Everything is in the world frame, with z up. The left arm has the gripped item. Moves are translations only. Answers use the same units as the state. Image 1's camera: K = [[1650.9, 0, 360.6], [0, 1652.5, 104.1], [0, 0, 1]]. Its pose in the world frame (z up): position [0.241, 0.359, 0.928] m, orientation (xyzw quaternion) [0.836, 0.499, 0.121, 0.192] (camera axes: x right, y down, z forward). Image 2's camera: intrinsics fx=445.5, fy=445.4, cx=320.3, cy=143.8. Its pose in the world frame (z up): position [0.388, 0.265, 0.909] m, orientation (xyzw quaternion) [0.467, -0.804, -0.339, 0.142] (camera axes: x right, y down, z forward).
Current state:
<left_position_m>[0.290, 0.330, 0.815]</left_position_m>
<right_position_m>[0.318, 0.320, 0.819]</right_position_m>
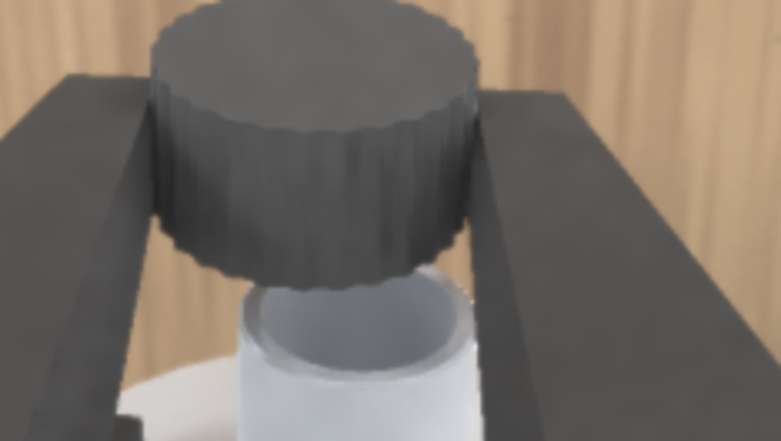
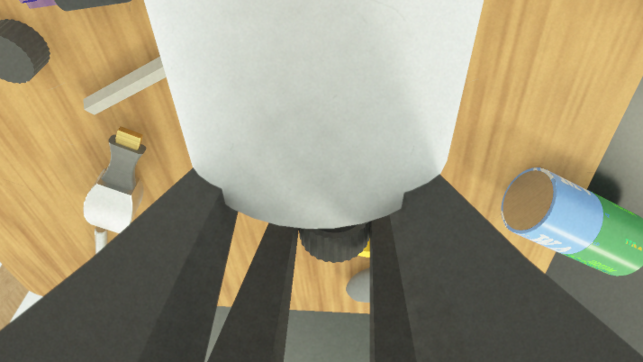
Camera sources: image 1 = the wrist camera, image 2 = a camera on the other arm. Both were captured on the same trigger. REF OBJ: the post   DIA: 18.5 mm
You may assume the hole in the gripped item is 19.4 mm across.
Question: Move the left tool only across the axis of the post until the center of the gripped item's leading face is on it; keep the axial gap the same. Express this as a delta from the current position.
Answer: [0.002, 0.003, 0.003]

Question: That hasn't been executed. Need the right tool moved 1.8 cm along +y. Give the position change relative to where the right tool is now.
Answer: [0.000, 0.018, 0.000]
